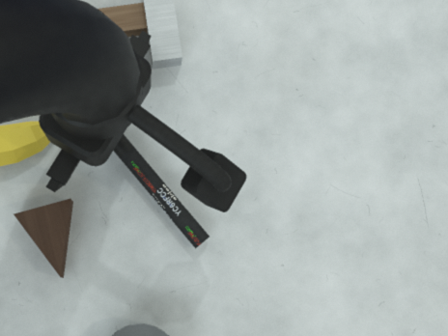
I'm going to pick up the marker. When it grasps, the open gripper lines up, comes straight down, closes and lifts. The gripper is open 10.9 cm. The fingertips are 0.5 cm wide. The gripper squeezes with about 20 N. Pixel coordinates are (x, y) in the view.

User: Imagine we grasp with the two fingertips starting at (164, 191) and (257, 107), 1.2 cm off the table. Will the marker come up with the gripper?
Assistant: No.
